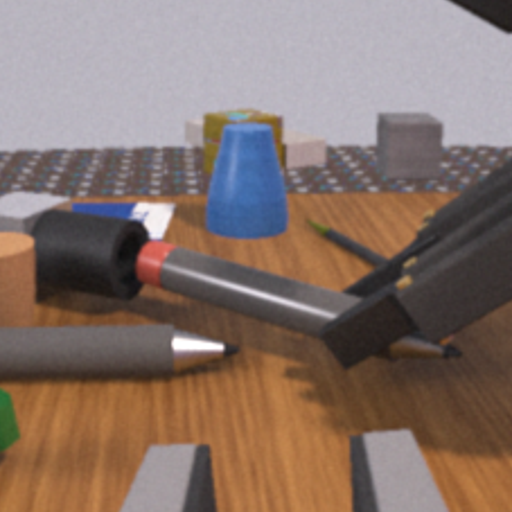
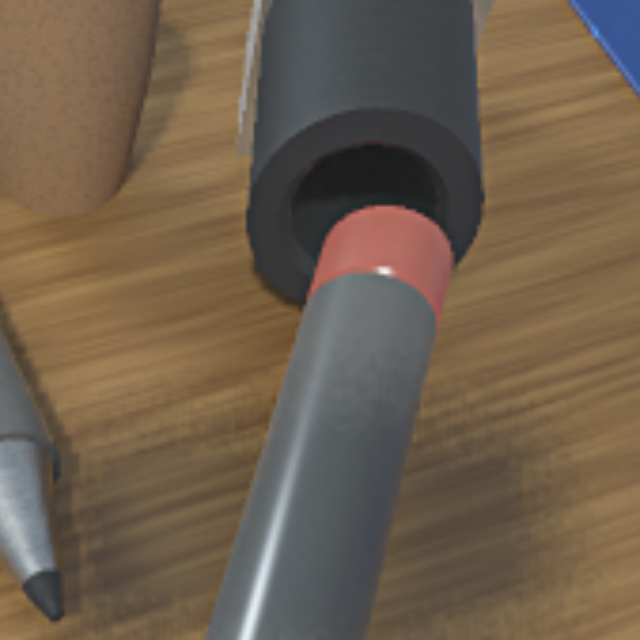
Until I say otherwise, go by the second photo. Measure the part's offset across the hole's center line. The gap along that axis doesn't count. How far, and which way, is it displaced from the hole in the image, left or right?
3.3 mm right

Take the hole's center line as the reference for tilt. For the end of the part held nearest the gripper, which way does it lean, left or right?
left

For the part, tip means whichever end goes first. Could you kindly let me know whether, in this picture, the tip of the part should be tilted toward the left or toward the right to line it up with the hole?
The tip should be tilted toward the left.

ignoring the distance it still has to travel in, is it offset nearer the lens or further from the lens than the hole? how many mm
further from the lens, 1.6 mm
